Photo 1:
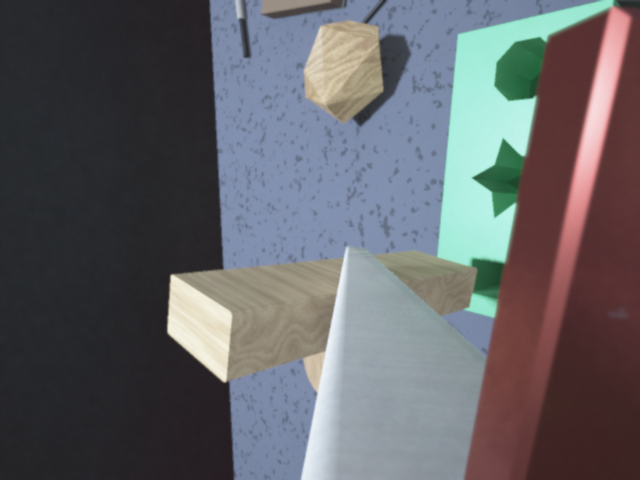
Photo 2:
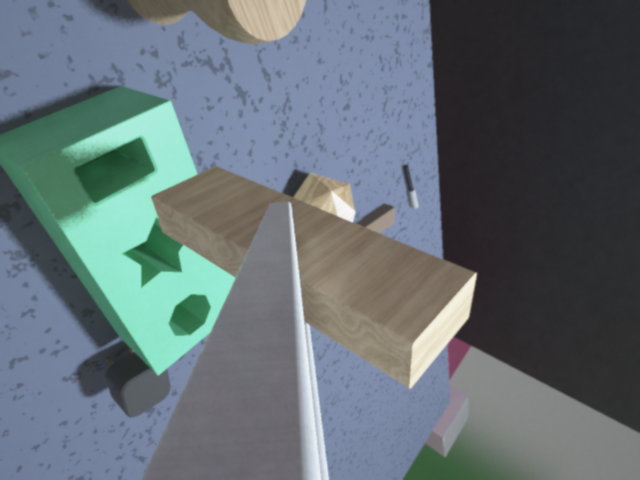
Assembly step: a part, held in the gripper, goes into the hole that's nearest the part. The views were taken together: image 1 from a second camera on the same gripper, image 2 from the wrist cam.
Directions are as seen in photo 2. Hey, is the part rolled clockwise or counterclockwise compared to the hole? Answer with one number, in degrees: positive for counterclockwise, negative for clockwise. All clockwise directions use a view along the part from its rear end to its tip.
-5

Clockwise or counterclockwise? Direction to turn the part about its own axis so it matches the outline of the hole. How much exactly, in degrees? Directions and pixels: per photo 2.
Counterclockwise, 5 degrees

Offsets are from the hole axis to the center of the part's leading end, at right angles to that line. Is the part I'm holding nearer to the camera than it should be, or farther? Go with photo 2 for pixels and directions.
It's farther than it should be.

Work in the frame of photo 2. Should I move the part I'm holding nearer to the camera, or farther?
I should move it nearer.

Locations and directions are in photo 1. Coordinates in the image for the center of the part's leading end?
x=440, y=277

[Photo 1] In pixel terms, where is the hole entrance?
x=500, y=281

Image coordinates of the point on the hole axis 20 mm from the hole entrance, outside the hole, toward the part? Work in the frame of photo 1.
x=480, y=286

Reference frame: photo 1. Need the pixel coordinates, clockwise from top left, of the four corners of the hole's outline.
x=471, y=258, x=536, y=269, x=532, y=307, x=467, y=292

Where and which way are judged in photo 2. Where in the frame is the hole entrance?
x=118, y=170

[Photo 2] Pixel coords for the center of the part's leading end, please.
x=190, y=198

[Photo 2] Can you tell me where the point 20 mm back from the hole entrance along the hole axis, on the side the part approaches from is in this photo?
x=141, y=182

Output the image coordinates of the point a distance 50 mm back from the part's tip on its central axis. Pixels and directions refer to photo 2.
x=273, y=241

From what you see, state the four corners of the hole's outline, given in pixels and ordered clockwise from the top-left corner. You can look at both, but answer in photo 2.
x=74, y=169, x=142, y=136, x=157, y=171, x=94, y=205

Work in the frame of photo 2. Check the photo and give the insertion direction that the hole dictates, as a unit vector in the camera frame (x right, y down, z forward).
[-0.74, -0.35, 0.57]

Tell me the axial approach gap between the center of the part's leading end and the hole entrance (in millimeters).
43 mm

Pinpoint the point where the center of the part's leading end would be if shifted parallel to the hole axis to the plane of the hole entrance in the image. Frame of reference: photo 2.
x=138, y=171

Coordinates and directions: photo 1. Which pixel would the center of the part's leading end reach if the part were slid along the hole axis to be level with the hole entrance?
x=485, y=269
